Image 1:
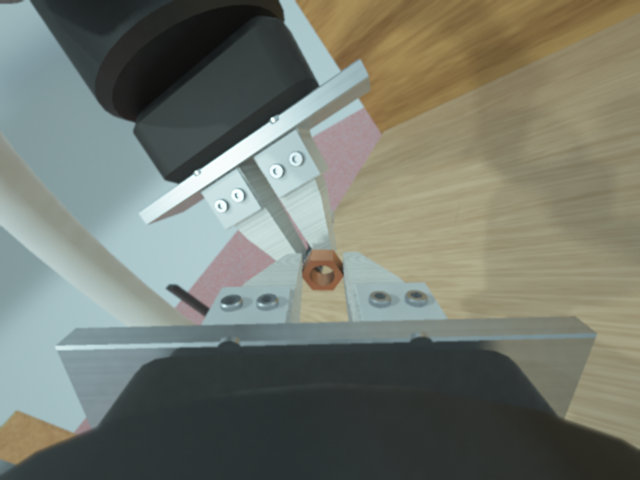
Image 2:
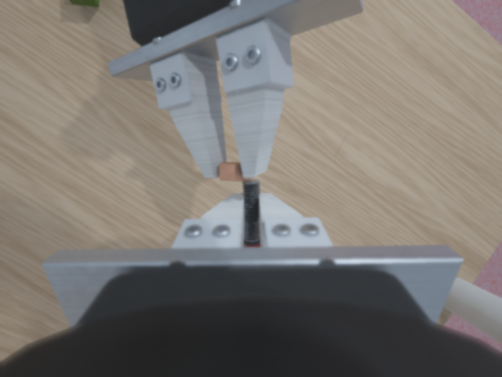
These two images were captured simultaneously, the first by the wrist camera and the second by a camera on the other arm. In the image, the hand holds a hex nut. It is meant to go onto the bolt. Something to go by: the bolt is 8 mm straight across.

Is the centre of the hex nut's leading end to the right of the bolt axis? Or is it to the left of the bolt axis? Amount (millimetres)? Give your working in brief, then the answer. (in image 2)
Leading end at (235, 179), bolt at (251, 180)
Gap along the axis ≈ 1.2 mm
Pushed straight on, it lands at (236, 181)
Its miss has a component of 15.3 px to the left
Scale that way ≈ 2.35 px/mm
Offset = 15.3 / 2.35 = 6.5 mm
Answer: 6.5 mm left
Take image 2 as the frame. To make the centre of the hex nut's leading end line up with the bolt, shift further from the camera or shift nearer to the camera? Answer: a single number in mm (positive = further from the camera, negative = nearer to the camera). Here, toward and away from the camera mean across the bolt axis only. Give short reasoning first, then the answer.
Image 2: leading end at (235, 179), bolt at (251, 180)
Image 1: leading end at (323, 264), bolt at (311, 273)
Let g be the gap along the axis, d the offset away from image 2's camera, and s the offset to the right in image 2
s ≈ -6.5 mm
In image 2 it looks 0.8 mm out along the axis: 0.98 g + 0.2 d + 0.01 s = 0.8
In image 1 it looks 3.5 mm across the axis (right is positive): 0.7 d - 0.71 s = 3.5
Solving: g = 1.2 mm, d = -1.6 mm
Answer: +1.6
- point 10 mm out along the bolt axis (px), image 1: (308, 289)
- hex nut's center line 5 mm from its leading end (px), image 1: (322, 272)
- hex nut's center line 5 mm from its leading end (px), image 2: (236, 167)
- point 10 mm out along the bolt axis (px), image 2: (251, 157)
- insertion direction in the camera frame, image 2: [0.01, 0.97, 0.23]
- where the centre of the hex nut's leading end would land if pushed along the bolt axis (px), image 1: (323, 262)
